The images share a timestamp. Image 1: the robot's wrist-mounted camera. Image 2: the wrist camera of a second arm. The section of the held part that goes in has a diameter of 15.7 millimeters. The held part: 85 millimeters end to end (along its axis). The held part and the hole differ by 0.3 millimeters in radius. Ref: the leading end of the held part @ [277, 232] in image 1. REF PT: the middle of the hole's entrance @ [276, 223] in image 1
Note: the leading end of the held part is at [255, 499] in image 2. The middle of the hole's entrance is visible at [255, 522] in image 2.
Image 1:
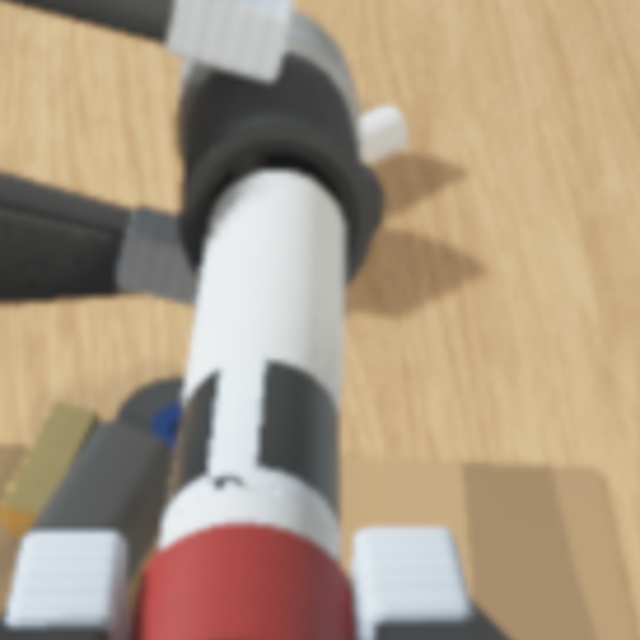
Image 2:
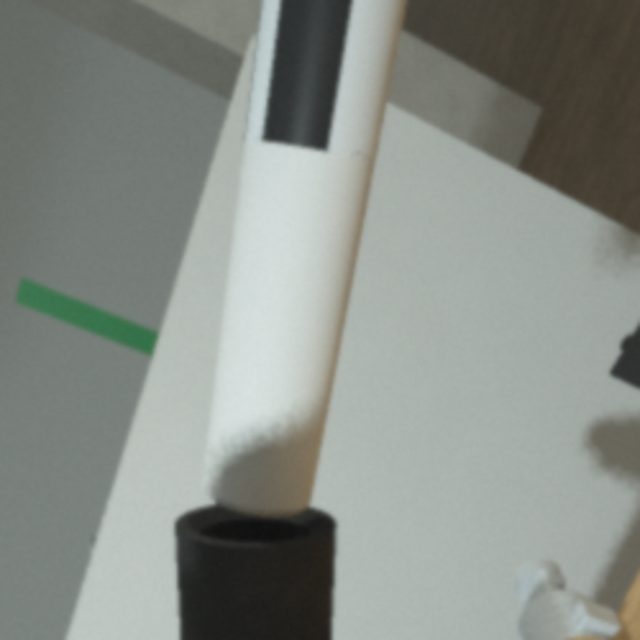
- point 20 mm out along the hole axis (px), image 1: [281, 281]
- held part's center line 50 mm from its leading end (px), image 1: [257, 475]
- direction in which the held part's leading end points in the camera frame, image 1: [0.04, -0.65, 0.76]
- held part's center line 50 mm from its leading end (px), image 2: [322, 71]
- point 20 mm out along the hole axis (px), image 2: [255, 374]
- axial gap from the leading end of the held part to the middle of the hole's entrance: 3.2 mm
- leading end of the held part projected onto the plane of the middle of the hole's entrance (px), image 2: [255, 522]
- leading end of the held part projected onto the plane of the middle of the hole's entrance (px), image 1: [276, 223]
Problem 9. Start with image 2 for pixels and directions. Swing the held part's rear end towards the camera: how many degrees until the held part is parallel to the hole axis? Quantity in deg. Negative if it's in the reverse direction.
-1
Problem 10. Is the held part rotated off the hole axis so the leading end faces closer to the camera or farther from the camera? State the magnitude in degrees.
farther, 1 degree
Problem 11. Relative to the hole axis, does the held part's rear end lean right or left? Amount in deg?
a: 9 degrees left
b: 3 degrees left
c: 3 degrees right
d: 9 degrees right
d
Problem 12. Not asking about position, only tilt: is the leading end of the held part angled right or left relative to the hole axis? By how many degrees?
left, 9 degrees
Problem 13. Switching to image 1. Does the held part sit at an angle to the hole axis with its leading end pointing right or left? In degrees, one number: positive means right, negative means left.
4
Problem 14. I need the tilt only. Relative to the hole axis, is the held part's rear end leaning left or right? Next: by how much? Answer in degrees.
left, 4 degrees
